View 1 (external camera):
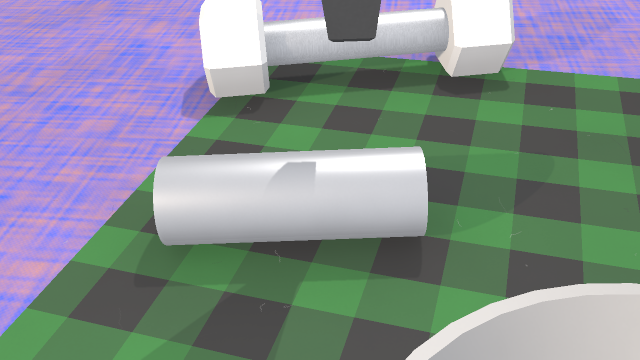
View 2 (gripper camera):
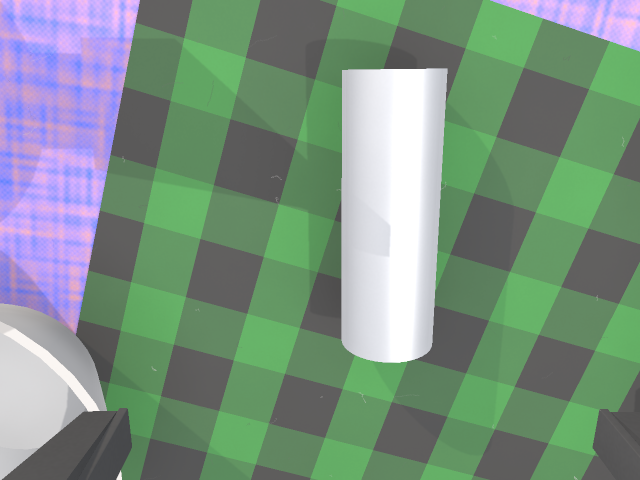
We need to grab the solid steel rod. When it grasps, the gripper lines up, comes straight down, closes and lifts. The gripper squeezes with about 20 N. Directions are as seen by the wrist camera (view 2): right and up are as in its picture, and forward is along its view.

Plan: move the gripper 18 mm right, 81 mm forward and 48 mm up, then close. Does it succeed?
Yes.

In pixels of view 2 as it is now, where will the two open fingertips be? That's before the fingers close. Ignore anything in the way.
[261, 212] and [529, 213]

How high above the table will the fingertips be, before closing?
16 mm
